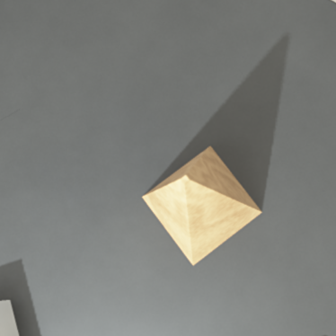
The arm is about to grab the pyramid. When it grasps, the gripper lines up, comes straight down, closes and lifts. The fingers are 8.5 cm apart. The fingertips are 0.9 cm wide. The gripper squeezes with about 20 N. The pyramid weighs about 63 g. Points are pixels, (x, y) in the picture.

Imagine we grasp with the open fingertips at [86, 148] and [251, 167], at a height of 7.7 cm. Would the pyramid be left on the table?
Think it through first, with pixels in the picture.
Way in: clear.
The fingers overlap it by 0.4 cm from their tips.
They only catch its edge, so the first finger pushes it aside.
Answer: Yes
